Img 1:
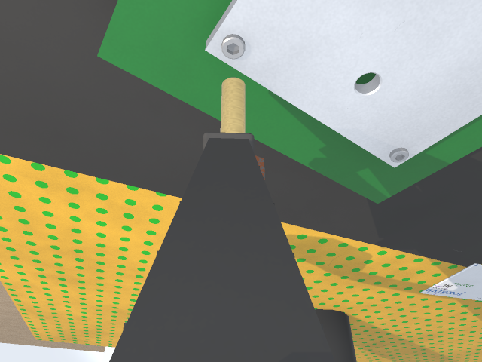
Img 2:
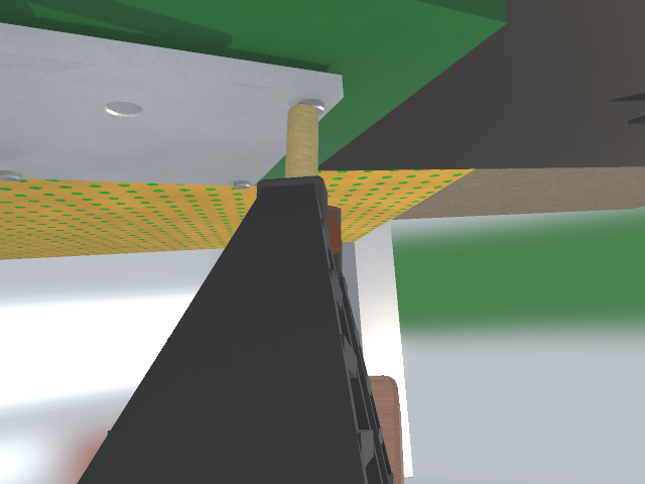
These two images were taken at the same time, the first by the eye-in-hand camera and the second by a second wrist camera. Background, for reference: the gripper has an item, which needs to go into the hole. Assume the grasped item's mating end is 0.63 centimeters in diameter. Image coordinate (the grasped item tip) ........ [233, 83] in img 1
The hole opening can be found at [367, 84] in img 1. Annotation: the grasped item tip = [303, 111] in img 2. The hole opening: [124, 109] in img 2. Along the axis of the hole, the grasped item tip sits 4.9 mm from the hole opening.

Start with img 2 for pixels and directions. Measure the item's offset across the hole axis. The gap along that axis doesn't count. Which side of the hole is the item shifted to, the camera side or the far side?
The camera side, 13.0 mm.
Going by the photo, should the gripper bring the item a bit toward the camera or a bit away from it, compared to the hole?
A bit away from the camera, 13.0 mm.
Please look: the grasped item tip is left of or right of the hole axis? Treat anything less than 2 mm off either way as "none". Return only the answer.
Right
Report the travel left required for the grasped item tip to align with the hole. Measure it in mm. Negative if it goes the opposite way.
+36.4
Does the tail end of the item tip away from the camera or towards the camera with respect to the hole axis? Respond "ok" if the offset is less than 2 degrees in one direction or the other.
Towards
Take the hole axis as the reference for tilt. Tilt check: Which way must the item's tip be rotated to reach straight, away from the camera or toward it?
The tip must be rotated 14° toward the camera.
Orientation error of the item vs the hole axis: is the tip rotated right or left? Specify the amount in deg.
8 degrees right
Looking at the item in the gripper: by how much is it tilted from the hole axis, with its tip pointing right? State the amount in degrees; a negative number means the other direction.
+8
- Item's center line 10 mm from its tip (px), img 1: [233, 113]
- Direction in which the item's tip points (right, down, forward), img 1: [0.01, -0.92, 0.39]
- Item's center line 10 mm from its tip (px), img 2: [302, 152]
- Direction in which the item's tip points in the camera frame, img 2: [0.01, -0.92, 0.39]
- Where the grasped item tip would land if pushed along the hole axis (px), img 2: [301, 88]
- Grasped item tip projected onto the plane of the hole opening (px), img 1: [234, 72]
